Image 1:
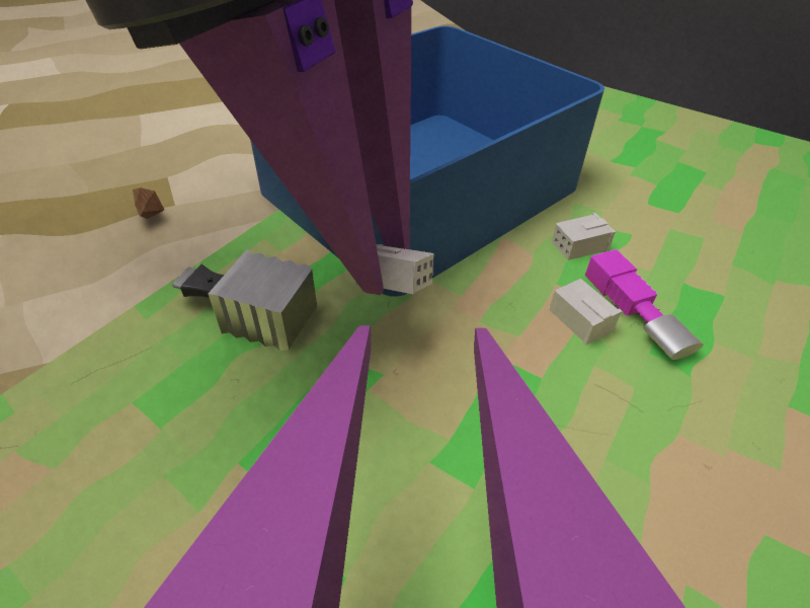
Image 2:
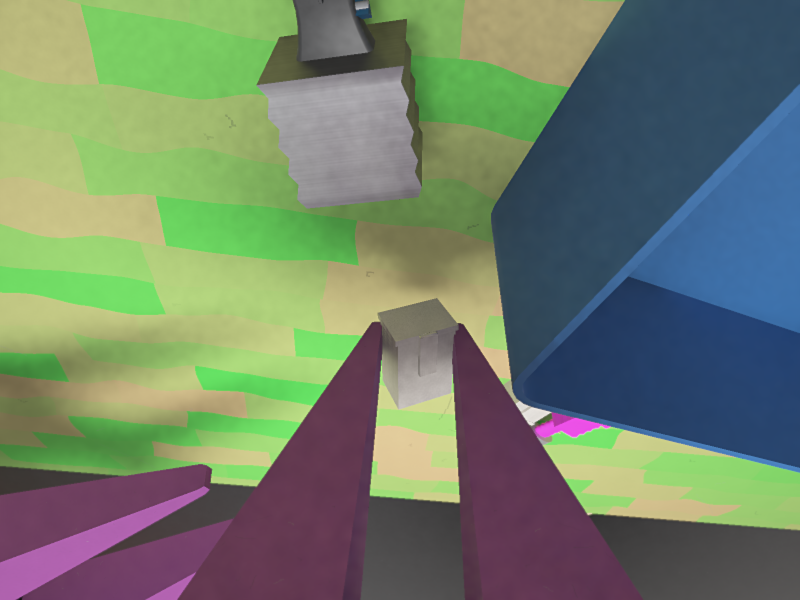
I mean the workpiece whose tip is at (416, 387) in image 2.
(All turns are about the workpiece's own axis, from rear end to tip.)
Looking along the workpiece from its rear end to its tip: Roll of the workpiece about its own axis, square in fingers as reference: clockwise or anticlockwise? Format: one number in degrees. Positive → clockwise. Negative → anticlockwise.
-24

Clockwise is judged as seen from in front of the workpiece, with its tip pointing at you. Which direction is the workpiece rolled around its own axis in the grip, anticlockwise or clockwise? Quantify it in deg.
Clockwise, 24 deg

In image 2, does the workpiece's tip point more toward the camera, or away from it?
Away

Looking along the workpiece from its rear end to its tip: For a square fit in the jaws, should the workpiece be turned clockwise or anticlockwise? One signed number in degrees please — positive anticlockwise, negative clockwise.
-24
